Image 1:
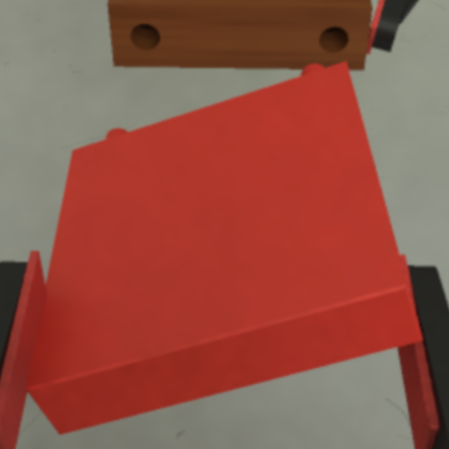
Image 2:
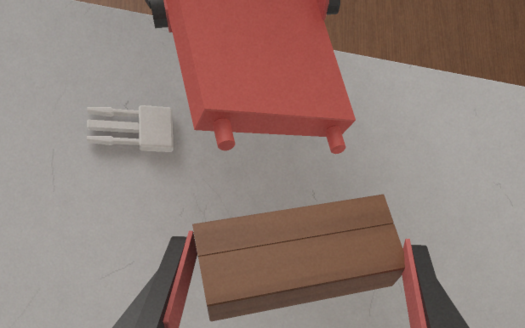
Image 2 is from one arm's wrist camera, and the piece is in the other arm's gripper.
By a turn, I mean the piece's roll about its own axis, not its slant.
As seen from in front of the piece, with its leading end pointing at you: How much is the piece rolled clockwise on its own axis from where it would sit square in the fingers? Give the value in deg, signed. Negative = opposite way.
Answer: 20

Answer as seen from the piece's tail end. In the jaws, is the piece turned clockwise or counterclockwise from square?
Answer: Counterclockwise
